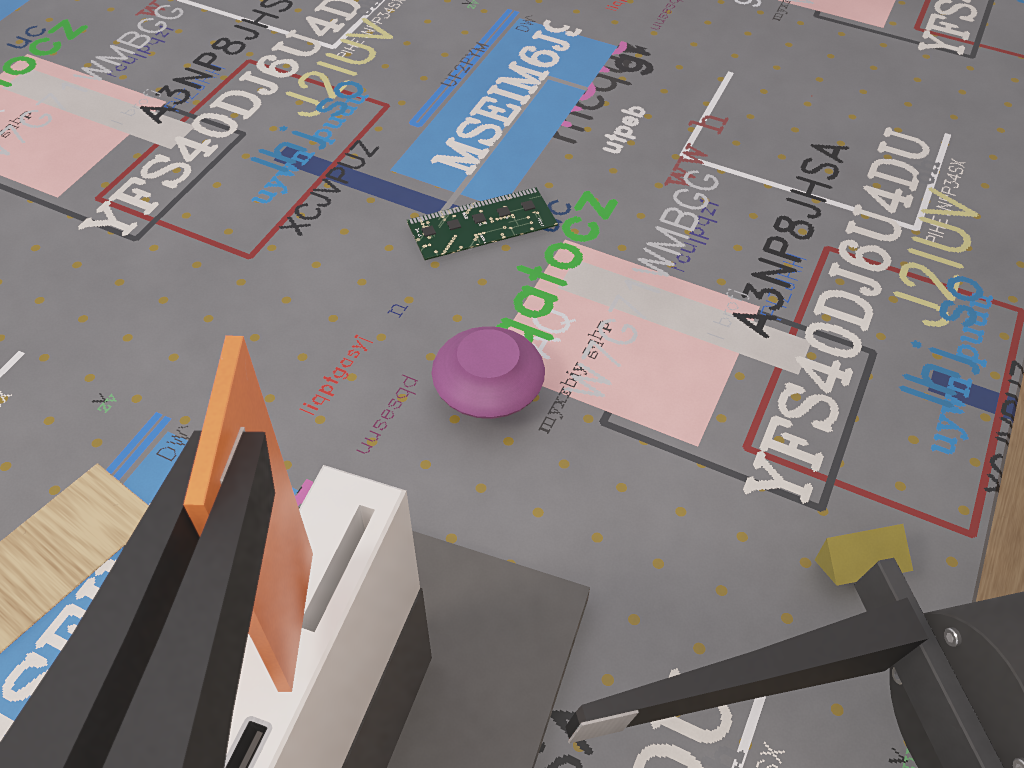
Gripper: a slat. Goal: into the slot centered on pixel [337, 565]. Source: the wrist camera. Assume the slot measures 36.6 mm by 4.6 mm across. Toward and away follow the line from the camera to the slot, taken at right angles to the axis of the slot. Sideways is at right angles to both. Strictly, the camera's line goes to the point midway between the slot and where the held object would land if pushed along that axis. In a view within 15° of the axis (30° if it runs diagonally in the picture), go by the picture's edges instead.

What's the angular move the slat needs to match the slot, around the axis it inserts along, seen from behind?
18 degrees clockwise
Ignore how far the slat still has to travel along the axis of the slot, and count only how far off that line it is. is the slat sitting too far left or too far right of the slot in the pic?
too far left
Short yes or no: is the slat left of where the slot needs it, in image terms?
Yes
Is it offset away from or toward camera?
Toward
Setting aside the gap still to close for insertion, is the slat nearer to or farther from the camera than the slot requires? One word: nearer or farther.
nearer
